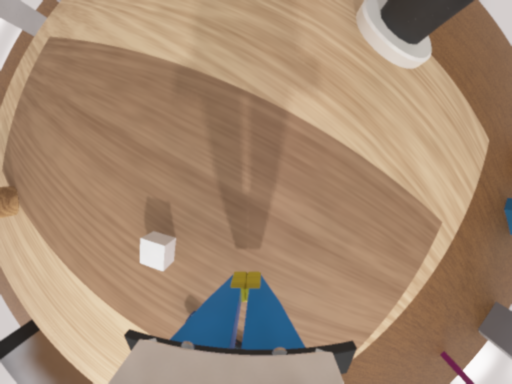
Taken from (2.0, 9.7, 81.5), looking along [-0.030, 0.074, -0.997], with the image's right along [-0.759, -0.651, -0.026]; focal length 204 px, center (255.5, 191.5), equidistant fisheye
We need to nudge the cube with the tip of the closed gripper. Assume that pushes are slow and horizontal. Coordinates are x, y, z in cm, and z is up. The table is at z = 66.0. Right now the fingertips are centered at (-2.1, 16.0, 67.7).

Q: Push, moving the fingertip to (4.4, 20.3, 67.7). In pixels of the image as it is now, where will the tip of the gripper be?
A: (152, 259)

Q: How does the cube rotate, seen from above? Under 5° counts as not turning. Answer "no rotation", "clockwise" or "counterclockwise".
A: clockwise

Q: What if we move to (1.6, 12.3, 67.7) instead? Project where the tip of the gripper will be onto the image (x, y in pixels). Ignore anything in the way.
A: (240, 210)

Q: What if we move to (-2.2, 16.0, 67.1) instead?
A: (249, 275)

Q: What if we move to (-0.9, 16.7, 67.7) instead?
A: (229, 275)
